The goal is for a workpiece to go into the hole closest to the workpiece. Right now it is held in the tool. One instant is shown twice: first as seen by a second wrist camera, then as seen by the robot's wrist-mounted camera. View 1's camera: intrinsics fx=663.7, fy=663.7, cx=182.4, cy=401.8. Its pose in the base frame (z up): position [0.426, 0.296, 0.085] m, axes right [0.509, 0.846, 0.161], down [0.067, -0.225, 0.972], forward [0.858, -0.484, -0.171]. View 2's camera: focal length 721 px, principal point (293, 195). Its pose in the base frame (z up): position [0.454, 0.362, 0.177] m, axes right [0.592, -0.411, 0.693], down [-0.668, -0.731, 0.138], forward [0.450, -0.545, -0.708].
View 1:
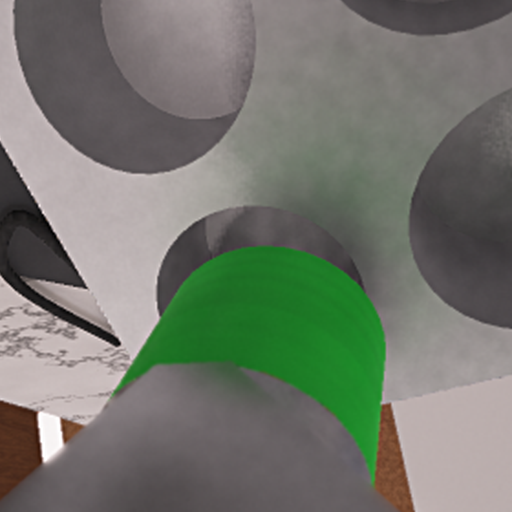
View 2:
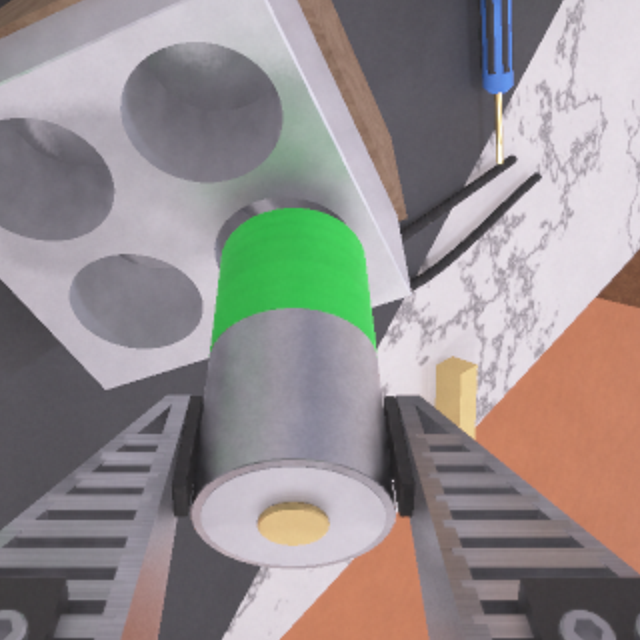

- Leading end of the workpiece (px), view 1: (271, 348)
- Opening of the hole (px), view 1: (257, 309)
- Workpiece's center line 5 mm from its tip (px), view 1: (265, 366)
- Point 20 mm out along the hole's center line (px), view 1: (228, 379)
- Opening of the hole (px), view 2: (284, 253)
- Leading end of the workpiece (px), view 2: (293, 263)
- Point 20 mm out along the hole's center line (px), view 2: (284, 314)
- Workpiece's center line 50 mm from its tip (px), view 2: (293, 459)
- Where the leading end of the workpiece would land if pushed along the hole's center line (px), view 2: (293, 241)
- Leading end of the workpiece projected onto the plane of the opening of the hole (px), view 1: (280, 322)
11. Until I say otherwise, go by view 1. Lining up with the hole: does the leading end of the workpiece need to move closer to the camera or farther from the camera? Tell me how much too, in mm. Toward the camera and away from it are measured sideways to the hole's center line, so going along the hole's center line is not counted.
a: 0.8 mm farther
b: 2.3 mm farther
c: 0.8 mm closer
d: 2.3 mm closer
c
